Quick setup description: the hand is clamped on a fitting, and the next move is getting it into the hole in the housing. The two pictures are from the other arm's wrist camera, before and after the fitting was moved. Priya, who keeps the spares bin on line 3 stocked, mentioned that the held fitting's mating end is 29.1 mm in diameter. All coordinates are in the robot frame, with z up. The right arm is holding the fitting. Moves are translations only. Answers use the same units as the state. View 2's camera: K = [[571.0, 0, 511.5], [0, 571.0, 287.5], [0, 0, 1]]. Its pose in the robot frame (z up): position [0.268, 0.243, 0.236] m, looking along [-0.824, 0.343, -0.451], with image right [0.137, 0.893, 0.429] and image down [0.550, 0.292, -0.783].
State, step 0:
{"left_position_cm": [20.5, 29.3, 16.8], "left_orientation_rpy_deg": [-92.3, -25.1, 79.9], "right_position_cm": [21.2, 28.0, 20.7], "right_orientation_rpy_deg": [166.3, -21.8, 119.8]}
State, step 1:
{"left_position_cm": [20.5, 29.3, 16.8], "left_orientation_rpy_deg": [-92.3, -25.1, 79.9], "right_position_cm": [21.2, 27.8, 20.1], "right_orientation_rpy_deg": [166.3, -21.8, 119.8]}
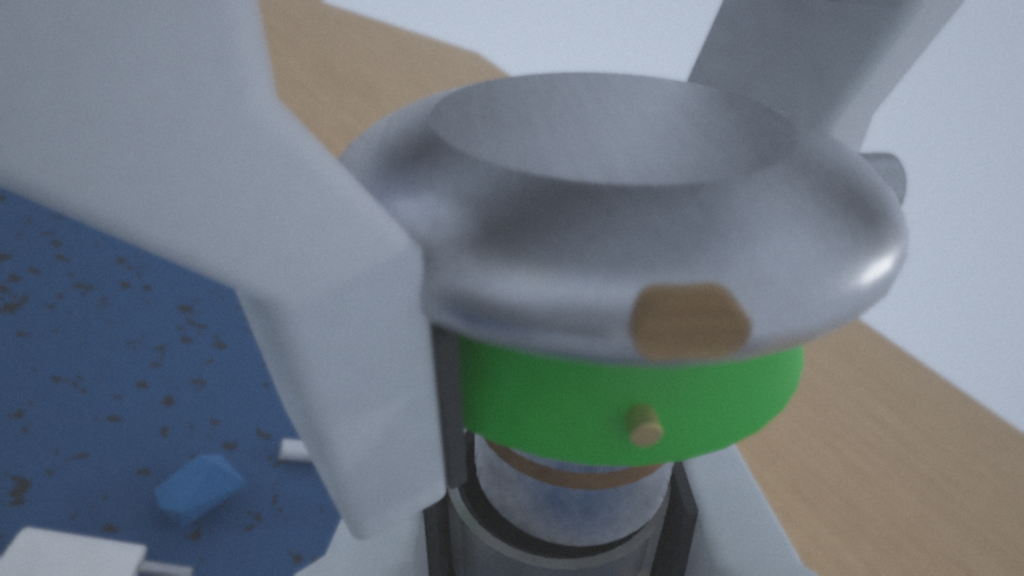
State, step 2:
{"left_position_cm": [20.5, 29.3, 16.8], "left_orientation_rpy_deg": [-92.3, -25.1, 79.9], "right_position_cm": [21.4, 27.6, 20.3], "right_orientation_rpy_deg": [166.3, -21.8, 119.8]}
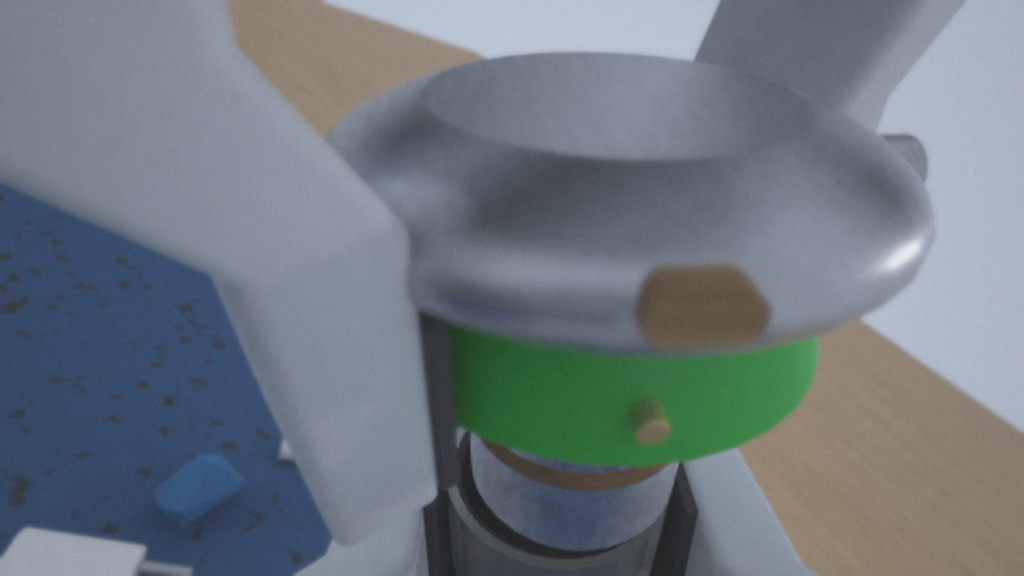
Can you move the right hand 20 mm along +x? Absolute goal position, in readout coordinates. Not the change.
[23.4, 27.6, 20.3]
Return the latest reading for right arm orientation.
[166.3, -21.8, 119.8]
